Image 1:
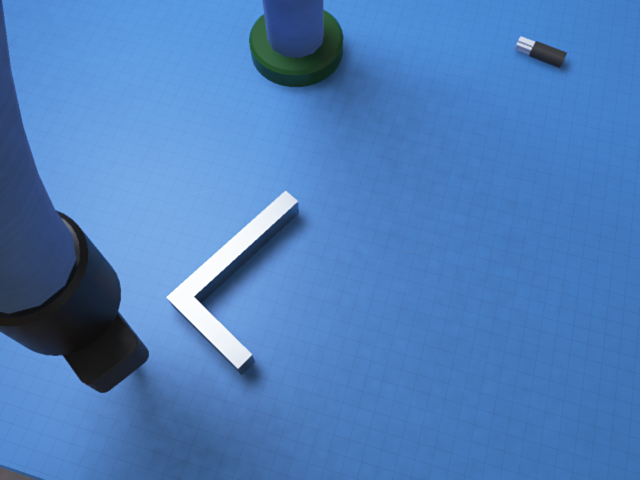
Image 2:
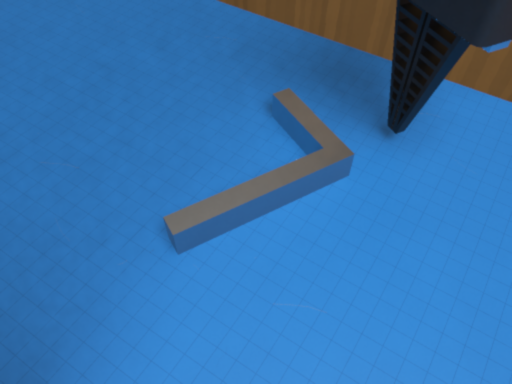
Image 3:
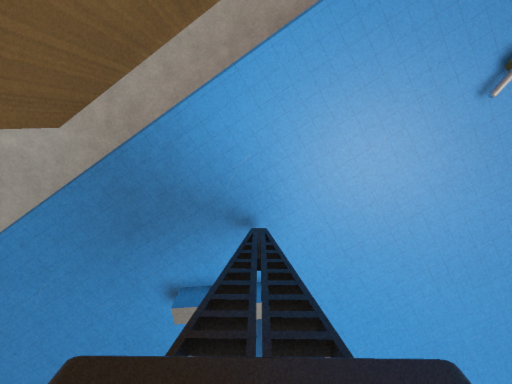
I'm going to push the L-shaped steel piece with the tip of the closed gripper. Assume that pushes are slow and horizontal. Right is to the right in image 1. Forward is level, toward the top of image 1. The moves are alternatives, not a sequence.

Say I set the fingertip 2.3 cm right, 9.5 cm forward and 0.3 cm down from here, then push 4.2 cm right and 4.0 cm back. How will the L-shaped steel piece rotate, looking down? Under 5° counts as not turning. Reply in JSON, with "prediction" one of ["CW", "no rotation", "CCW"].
{"prediction": "CCW"}

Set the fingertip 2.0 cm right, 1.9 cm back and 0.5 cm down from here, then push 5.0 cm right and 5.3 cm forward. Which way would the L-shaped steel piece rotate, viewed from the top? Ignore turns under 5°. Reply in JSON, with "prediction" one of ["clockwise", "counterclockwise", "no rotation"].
{"prediction": "counterclockwise"}

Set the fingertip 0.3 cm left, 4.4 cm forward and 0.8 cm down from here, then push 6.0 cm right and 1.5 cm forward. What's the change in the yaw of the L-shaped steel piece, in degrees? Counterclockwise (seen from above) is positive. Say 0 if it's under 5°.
16

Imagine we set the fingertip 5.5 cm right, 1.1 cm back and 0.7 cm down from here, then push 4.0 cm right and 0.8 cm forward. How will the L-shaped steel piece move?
It slides, and turns counterclockwise by about 15° (seen from above).

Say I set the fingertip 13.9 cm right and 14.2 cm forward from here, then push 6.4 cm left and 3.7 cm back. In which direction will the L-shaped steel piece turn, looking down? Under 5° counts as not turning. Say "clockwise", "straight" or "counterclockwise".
counterclockwise

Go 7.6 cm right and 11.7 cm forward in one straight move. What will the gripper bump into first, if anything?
The L-shaped steel piece

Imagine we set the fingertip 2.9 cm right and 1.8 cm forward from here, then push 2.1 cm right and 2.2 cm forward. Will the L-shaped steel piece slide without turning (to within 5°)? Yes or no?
Yes

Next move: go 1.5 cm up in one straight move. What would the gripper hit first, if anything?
Nothing

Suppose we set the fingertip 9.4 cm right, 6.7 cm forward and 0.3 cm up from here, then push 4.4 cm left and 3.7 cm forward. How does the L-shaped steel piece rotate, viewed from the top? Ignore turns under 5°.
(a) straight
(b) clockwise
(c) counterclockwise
c

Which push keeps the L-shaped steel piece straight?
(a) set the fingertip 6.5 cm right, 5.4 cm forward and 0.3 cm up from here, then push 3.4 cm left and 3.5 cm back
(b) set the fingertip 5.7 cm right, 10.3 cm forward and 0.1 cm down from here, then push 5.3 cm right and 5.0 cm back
(a)

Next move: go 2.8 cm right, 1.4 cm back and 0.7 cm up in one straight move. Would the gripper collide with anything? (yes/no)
no
